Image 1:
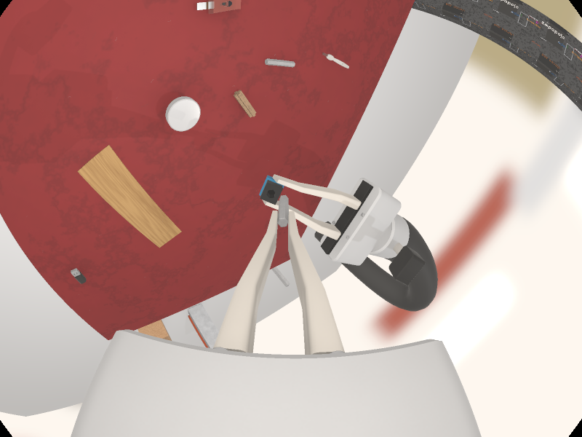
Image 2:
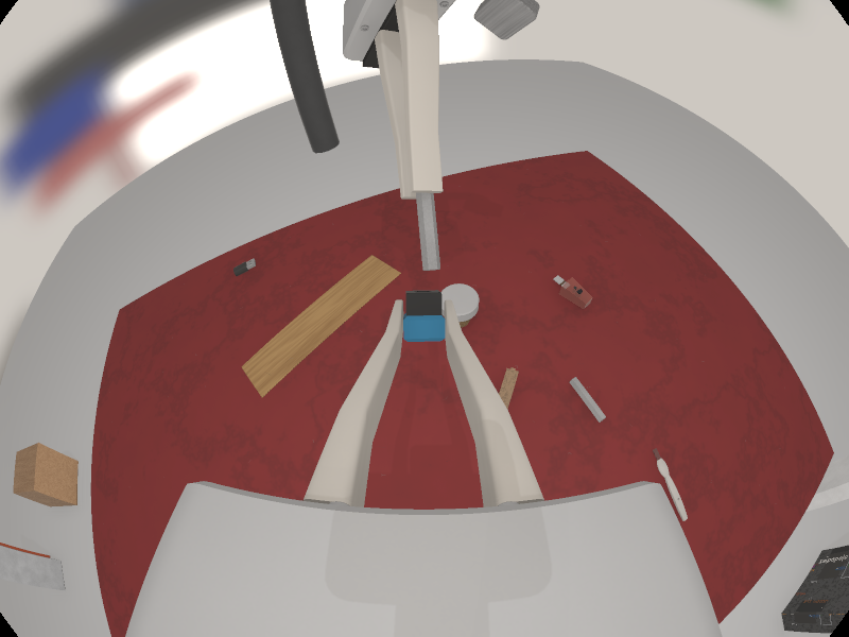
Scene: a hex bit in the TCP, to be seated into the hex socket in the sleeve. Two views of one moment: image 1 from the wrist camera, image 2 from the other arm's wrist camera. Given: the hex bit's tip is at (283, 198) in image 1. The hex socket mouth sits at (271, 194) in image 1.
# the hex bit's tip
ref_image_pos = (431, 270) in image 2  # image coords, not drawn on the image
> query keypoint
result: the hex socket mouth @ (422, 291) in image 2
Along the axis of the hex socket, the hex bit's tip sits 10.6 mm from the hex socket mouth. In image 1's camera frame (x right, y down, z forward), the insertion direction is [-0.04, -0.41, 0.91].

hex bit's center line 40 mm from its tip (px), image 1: (283, 220)
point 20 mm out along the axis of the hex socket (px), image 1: (270, 201)
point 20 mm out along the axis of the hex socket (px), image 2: (422, 251)
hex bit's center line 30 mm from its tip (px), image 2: (426, 206)
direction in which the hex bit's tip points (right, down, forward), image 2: [0.09, 0.98, 0.16]
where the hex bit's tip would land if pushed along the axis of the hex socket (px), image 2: (432, 292)
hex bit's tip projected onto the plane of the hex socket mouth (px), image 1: (283, 195)

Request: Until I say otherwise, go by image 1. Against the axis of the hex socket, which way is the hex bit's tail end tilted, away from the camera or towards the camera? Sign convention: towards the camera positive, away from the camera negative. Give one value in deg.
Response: -4

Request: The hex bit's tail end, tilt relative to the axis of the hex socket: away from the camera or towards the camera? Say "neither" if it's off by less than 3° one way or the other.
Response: away

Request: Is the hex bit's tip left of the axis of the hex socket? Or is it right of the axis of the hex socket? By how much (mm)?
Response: right, 11.7 mm

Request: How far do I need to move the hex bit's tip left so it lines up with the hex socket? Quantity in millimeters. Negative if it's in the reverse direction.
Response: 11.7

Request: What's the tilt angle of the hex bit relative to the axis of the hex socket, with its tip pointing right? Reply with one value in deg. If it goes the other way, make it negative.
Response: 1

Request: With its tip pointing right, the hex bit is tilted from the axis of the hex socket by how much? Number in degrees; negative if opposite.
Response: 1
